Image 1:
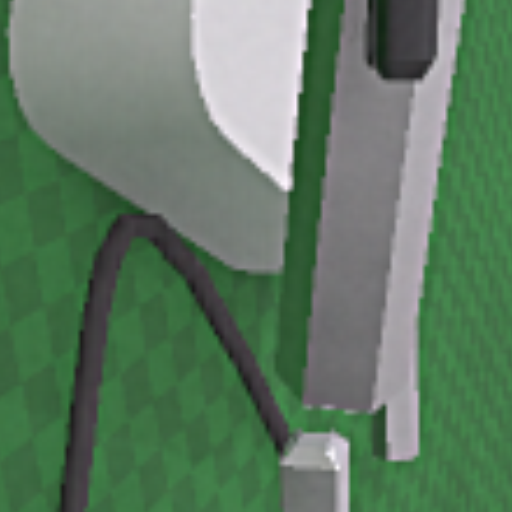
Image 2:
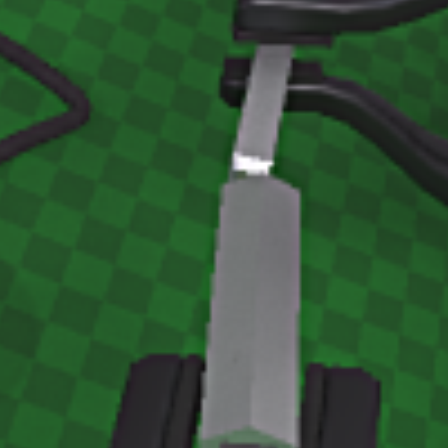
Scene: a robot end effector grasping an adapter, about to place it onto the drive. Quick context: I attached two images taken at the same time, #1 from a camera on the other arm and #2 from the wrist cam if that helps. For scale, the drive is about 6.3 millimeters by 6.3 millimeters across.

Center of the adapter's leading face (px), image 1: (340, 381)
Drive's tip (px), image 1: (313, 440)
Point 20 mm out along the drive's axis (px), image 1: (311, 255)
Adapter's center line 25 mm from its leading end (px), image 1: (368, 138)
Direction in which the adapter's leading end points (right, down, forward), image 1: [-0.16, 0.88, 0.46]
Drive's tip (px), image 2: (248, 179)
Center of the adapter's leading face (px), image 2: (260, 204)
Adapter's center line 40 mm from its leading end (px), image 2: (249, 412)
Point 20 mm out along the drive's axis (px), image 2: (229, 275)
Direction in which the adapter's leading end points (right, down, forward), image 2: [-0.06, -0.56, 0.83]
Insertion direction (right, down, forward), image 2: [0.04, -0.63, 0.78]
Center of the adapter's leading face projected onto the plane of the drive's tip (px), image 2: (266, 168)
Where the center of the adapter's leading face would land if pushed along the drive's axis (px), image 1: (341, 453)
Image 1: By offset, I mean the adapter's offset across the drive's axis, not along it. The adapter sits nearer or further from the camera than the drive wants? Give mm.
Nearer, 2.9 mm.
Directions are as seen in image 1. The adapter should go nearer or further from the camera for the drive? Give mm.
Further, 2.9 mm.
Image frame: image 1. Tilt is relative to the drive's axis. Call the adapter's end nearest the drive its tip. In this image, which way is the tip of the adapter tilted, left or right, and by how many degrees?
Left, 5 degrees
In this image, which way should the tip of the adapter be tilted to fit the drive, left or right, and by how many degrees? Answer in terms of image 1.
Right, 5 degrees
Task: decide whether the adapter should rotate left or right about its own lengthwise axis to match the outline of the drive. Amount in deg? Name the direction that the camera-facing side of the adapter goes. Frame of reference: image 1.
Left, 6 degrees
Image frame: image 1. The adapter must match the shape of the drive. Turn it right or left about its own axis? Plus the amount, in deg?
Left, 6 degrees
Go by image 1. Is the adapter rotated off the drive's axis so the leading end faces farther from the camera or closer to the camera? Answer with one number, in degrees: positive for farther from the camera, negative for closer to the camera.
5
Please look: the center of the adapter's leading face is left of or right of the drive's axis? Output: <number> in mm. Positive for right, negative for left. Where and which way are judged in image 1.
2.8
